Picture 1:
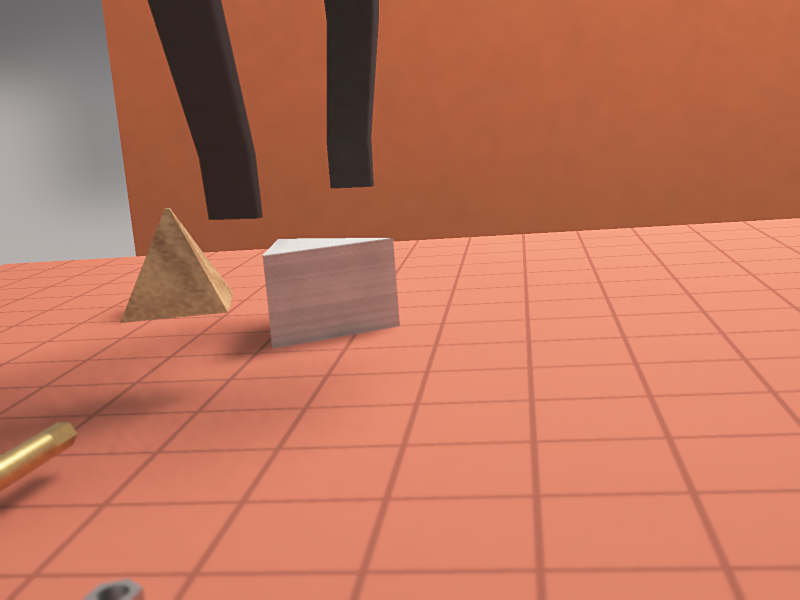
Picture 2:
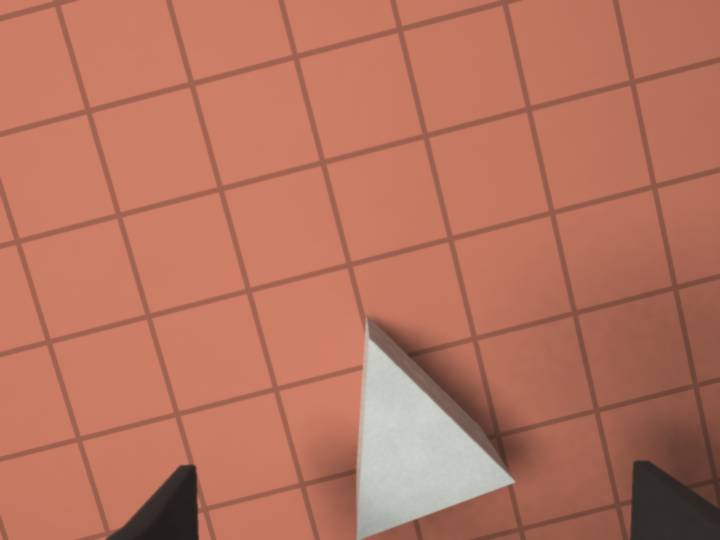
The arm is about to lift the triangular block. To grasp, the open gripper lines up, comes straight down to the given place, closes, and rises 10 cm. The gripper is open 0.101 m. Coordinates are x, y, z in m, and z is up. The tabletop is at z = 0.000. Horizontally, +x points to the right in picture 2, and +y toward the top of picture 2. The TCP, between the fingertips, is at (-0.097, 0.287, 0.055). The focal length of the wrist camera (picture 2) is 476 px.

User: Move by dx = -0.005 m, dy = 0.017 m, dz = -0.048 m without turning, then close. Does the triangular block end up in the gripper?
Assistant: Yes
